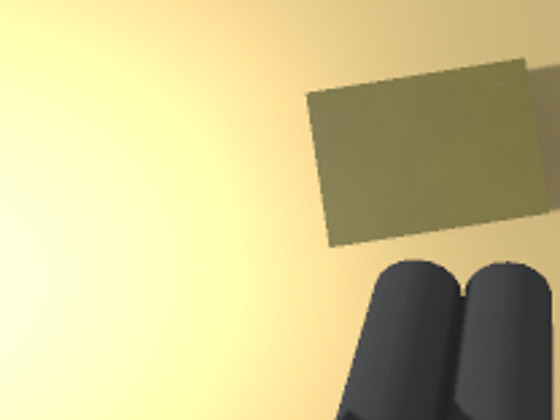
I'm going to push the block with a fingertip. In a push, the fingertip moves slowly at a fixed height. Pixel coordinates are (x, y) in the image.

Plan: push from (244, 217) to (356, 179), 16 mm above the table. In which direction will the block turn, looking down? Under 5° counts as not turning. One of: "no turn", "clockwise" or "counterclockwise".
no turn

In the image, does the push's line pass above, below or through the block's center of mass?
Through it

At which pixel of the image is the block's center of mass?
(433, 154)

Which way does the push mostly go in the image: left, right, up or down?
right
